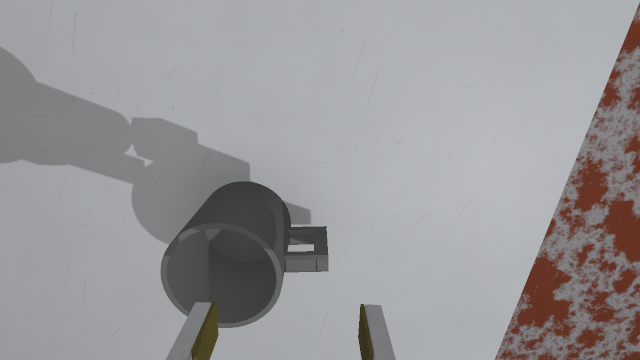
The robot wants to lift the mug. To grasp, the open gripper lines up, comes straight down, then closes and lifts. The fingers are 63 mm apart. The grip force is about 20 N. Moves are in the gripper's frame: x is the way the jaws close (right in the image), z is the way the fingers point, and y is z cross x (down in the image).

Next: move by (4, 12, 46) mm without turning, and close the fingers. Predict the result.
The fingers miss it, and close on air.

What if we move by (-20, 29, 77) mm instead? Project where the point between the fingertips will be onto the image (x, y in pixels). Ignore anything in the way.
(268, 276)

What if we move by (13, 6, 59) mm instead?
(316, 262)

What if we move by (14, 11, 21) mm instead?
(319, 308)

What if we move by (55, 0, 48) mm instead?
(390, 264)

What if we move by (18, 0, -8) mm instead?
(328, 332)

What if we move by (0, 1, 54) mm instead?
(295, 258)

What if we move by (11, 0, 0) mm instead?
(312, 319)

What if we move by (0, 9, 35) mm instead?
(293, 289)
